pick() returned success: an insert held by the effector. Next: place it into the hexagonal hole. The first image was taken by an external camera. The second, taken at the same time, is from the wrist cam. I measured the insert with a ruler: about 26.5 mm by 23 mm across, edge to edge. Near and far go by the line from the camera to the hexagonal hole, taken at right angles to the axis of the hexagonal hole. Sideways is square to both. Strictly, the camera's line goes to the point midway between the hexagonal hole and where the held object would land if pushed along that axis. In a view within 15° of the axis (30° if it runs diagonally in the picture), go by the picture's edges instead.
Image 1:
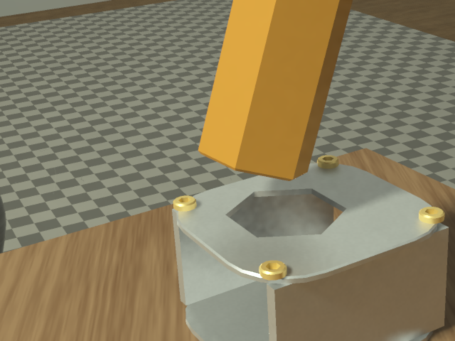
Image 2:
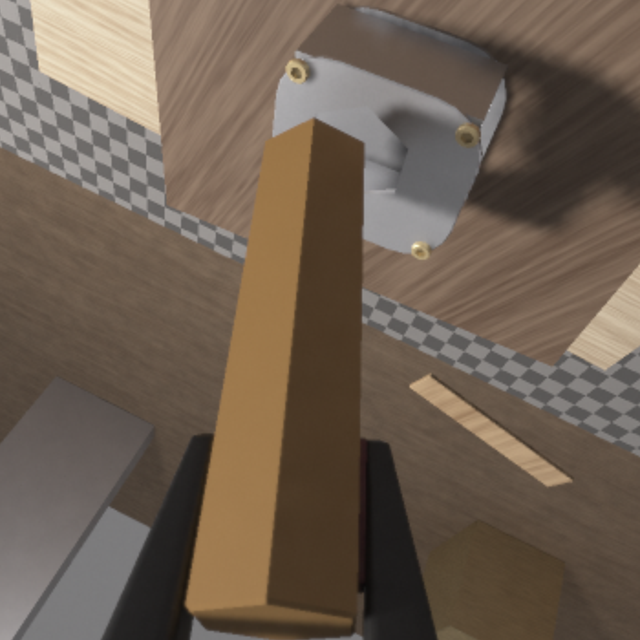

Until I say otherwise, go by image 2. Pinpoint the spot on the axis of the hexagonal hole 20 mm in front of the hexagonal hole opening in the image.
[326, 201]
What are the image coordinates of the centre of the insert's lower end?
[315, 162]
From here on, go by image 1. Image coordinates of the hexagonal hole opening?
[285, 211]
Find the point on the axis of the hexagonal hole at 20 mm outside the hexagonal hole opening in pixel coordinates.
[283, 132]
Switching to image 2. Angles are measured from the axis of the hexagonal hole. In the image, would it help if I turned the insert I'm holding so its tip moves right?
Yes
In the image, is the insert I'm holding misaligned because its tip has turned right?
No
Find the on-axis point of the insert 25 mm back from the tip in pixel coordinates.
[309, 237]
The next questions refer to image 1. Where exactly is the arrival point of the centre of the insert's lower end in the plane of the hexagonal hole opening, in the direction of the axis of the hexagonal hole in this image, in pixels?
[255, 213]
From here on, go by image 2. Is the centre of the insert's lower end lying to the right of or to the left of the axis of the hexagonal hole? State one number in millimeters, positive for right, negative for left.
-7.1
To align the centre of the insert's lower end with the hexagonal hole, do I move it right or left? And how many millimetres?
Right, 7.1 mm
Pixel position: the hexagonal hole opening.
[356, 153]
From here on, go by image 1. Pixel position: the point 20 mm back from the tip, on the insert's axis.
[273, 79]
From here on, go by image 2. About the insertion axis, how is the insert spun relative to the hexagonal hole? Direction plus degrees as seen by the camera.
CCW 9°
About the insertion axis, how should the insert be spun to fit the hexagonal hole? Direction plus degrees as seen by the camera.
CW 9°
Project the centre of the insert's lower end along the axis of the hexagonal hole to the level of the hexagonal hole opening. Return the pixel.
[335, 134]
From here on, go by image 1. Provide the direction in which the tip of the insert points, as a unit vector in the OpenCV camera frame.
[-0.23, 0.95, 0.21]
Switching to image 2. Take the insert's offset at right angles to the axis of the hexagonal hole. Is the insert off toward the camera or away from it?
toward
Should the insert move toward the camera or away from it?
away
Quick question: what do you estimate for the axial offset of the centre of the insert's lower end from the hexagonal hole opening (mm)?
12.6 mm
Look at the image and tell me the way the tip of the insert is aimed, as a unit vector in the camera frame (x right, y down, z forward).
[0.05, -0.79, 0.61]
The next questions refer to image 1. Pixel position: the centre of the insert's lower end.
[252, 164]
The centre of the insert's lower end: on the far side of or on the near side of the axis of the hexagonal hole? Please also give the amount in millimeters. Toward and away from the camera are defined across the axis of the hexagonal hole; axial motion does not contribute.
Near side, 0.4 mm
